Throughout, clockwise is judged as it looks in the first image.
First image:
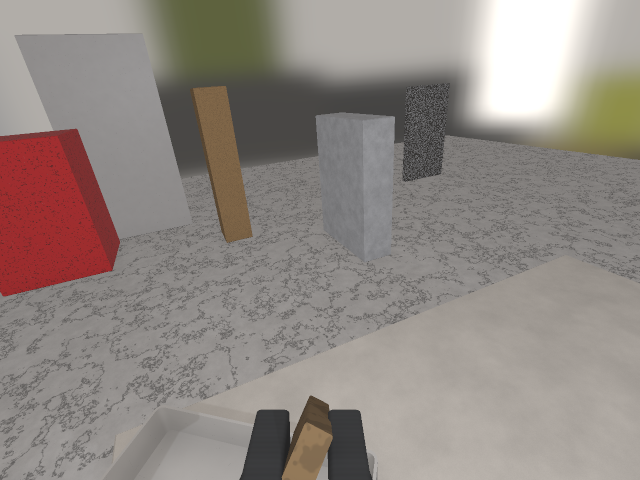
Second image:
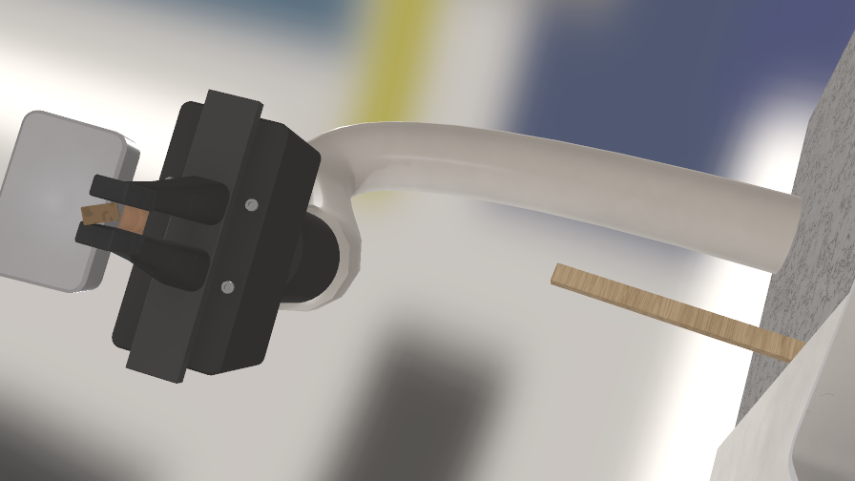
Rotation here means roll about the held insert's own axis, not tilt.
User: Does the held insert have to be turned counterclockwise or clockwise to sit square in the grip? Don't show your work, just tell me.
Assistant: Counterclockwise
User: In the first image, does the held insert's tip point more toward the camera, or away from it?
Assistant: Away
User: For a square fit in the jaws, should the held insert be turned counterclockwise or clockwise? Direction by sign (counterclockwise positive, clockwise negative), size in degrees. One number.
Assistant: 25
